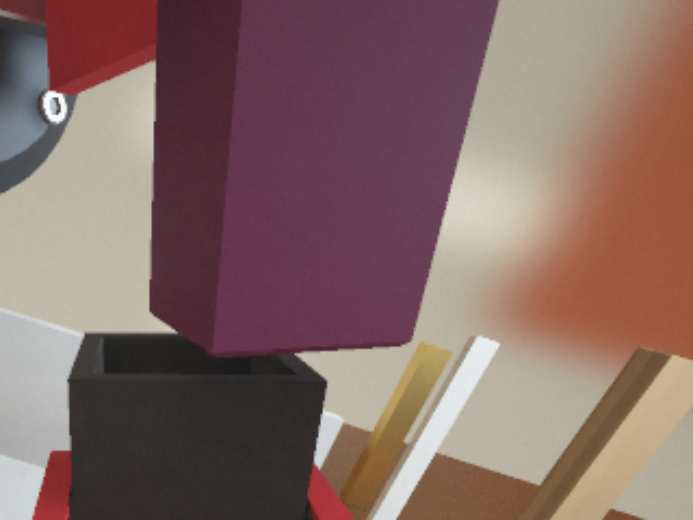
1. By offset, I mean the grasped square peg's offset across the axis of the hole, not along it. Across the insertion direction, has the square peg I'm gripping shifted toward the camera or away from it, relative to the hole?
It has shifted toward the camera.
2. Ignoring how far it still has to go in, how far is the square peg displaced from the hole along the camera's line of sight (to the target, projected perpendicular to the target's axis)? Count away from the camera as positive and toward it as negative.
-13 mm
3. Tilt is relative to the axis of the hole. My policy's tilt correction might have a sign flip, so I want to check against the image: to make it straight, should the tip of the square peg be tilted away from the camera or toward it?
The tip should be tilted toward the camera.
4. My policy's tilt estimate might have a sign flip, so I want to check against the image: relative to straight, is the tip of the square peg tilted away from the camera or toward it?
The tip is tilted away from the camera.
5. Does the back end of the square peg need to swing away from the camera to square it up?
Yes
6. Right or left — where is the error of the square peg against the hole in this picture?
Right
